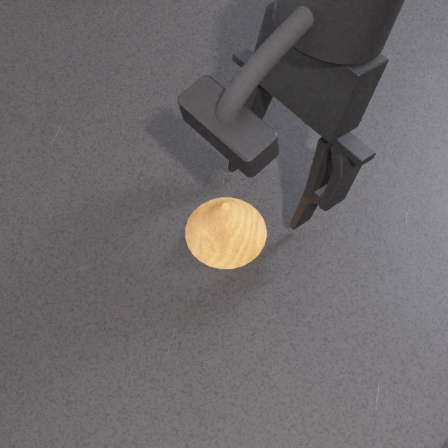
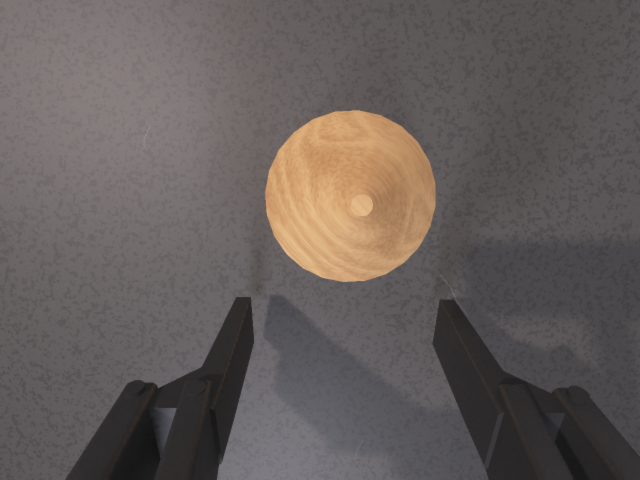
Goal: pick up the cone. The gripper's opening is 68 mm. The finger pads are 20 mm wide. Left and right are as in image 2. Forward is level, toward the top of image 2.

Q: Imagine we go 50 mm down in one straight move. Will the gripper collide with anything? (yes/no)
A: yes
